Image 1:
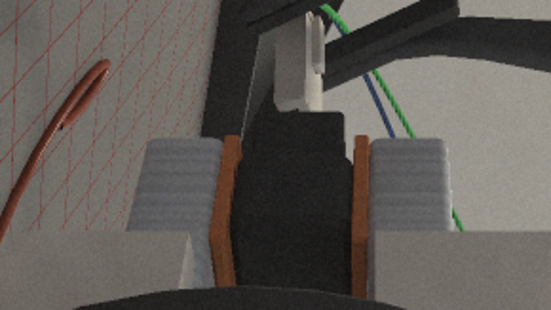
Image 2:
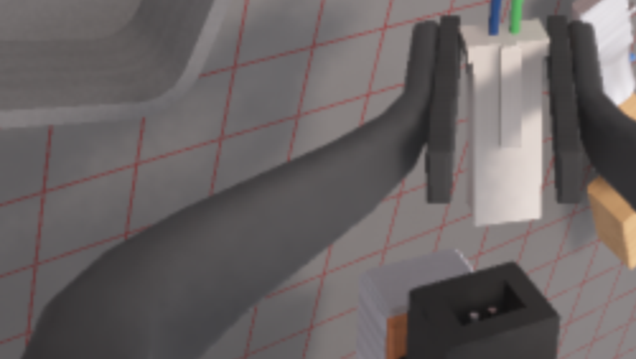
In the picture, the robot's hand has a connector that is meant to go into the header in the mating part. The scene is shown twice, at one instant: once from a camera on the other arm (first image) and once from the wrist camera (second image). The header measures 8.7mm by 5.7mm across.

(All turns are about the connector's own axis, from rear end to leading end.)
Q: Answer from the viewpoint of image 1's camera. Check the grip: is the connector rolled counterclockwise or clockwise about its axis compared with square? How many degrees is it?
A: Clockwise, 12°
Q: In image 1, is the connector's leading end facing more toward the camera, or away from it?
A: Toward
